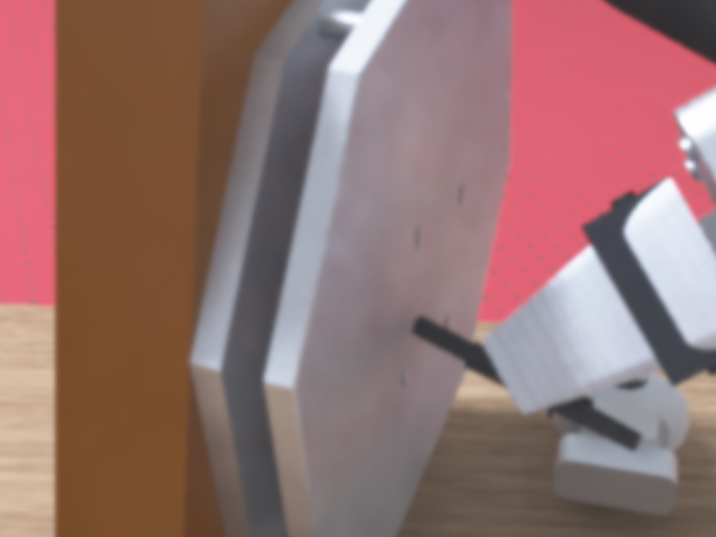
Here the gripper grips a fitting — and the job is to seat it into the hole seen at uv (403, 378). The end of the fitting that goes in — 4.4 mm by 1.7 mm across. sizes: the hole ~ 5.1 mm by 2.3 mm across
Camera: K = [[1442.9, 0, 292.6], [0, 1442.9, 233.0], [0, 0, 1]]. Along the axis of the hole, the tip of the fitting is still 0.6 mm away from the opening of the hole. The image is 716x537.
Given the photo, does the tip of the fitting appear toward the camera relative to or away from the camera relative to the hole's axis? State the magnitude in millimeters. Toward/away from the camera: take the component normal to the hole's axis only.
Toward, 3 mm

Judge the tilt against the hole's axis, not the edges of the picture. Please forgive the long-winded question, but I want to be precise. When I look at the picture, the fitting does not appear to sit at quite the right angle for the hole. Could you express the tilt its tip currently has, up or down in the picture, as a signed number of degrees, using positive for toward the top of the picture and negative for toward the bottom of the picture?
+14°

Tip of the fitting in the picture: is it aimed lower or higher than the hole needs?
higher

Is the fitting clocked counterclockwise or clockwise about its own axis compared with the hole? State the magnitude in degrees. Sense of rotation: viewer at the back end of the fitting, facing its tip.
Hard to tell from this view: probably between 1° clockwise and 54° counterclockwise. A closer look or another angle would help.

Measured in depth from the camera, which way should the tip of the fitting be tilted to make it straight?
Toward the camera

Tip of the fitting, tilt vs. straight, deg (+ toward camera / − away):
-6°

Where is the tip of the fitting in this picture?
(415, 324)

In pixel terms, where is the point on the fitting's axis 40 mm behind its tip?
(595, 420)

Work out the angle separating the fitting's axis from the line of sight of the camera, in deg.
70°

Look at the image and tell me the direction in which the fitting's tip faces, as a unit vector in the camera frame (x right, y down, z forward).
[-0.80, -0.42, 0.44]

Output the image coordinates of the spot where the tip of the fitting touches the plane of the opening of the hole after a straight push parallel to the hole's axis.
(412, 324)
